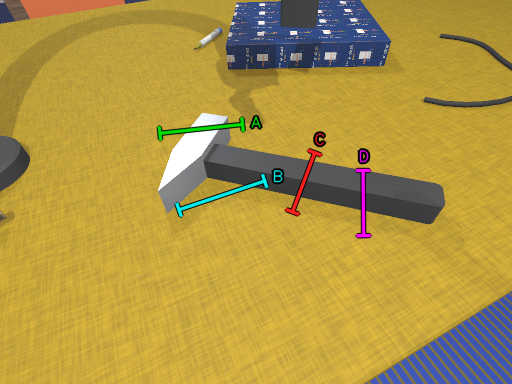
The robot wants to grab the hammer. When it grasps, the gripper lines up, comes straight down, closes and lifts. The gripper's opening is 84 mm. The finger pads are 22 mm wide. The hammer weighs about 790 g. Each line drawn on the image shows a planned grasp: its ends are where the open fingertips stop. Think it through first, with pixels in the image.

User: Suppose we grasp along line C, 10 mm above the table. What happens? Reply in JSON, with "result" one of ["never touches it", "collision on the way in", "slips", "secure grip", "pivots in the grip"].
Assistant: Open fingertips: [292, 211] and [314, 152]
Way in: clear.
The fingers overlap it by 13 mm from their tips.
Width at the pads: 28 mm
Once gripped, the pads press on it head-on.
Weight: about 790 g
Center of mass: [209, 155], 101 mm horizontally from the middle of where it's gripped
That's more twist than the pads can resist.
Answer: {"result": "pivots in the grip"}
